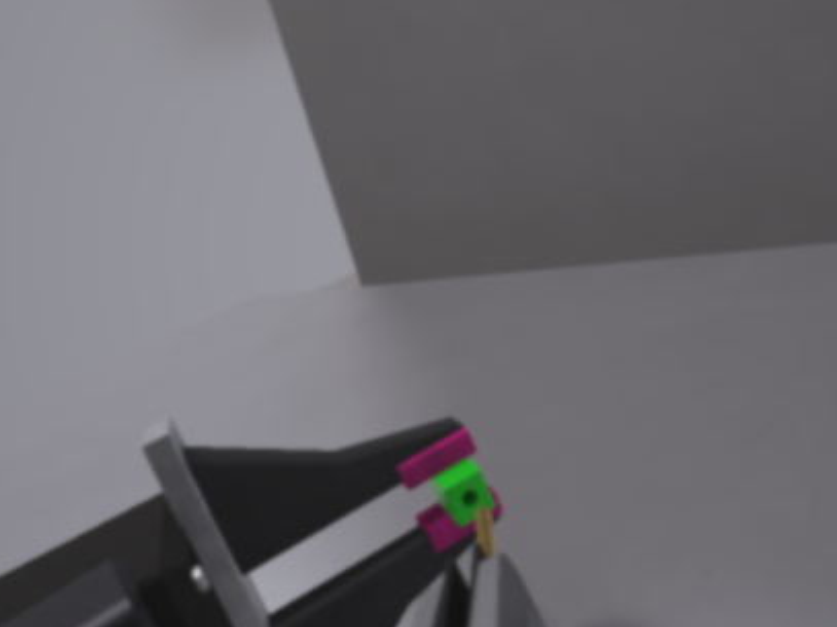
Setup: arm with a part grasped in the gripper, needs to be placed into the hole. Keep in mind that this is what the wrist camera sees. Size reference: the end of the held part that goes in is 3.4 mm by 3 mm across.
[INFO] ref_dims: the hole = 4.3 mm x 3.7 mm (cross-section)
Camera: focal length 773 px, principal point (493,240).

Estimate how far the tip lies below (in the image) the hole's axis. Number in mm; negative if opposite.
0.0
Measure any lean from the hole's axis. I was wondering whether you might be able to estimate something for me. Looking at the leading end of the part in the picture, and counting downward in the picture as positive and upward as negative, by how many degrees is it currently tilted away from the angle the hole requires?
-2.4°
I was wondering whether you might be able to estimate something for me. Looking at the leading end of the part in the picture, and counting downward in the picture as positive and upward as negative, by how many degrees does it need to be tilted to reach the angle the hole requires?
+2.4°
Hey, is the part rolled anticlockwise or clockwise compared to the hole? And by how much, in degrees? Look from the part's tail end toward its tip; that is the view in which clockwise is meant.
Can't tell exactly from this view: somewhere between 21.0° clockwise and 13.0° anticlockwise. I'd look again from closer, or from another side.
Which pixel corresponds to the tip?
(483,513)
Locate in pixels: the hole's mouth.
(470,498)
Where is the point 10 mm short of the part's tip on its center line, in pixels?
(485,532)
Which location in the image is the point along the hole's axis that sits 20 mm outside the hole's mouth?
(499,528)
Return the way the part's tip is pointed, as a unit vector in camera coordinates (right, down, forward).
[-0.06, -0.03, 1.00]
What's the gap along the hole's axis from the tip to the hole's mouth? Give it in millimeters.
10.3 mm
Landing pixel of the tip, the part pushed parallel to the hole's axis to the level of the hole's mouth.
(468,498)
